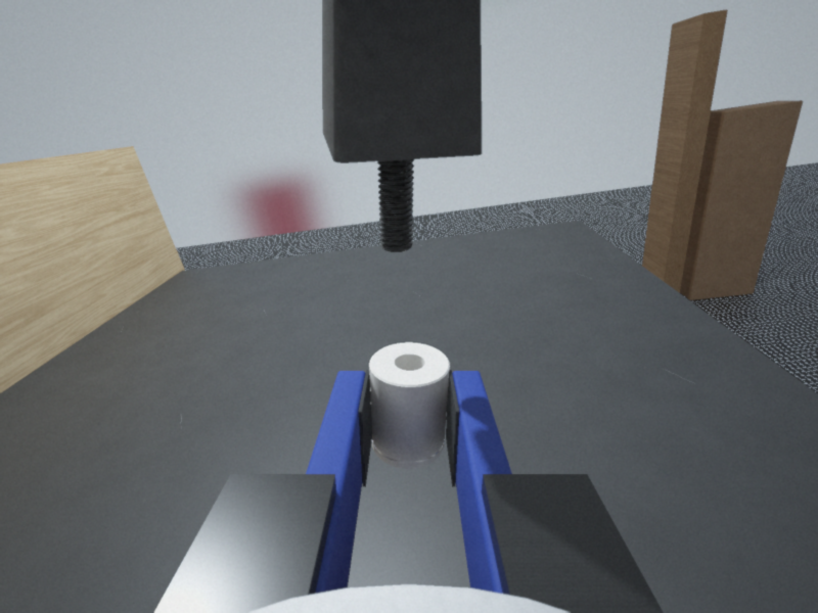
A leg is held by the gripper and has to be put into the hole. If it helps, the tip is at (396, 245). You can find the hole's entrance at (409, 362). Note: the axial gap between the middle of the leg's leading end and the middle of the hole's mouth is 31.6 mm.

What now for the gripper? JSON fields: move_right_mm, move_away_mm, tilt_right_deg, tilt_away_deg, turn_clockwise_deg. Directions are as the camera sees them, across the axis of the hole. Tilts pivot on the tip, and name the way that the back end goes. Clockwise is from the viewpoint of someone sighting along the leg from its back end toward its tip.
{"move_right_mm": 3.7, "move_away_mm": -2.0, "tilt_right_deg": 0, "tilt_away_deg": 10, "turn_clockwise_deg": 0}
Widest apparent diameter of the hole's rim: 31 px
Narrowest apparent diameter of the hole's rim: 17 px
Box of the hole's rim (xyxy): [394, 353, 425, 370]
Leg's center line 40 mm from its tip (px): (395, 47)
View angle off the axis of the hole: 58°
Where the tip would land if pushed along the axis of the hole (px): (396, 357)
